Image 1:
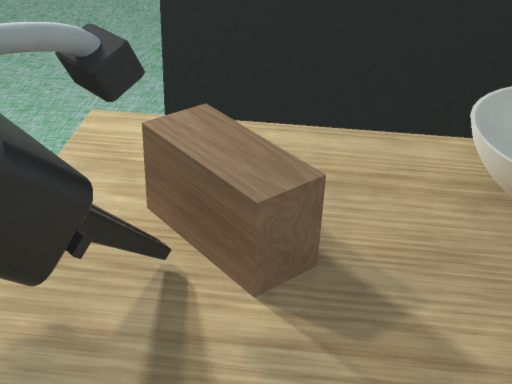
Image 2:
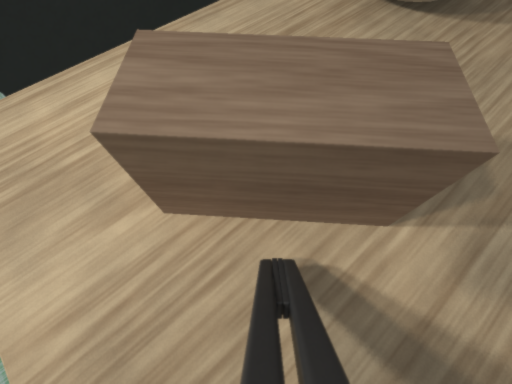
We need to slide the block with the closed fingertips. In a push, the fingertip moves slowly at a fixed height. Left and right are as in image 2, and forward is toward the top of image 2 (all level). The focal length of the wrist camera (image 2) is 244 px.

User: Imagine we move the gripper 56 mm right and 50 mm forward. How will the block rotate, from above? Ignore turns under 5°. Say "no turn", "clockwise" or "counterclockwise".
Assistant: counterclockwise

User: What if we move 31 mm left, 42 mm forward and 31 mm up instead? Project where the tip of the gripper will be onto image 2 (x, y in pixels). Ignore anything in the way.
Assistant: [207, 150]
